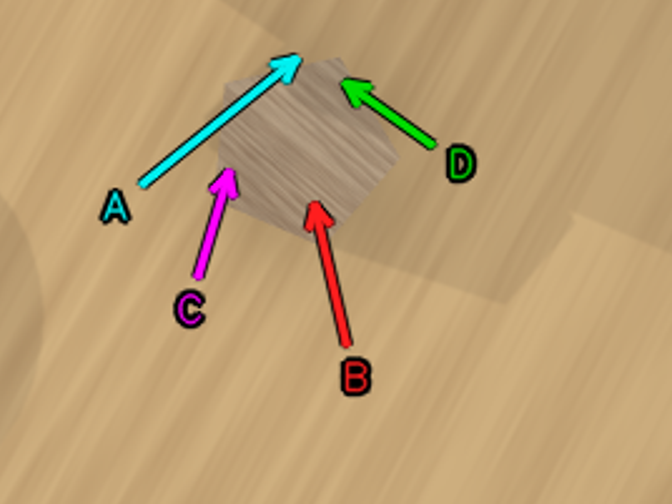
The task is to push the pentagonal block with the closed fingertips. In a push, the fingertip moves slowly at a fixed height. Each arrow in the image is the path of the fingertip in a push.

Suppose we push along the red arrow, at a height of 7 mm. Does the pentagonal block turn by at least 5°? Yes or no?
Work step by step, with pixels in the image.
The push goes from (346, 344) to (314, 205).
In the image, it goes mostly up.
The center of mass is at (298, 152).
The push's line passes through the center of mass.
Pushing up, through the center of mass, slides it with almost no turn.
Answer: No
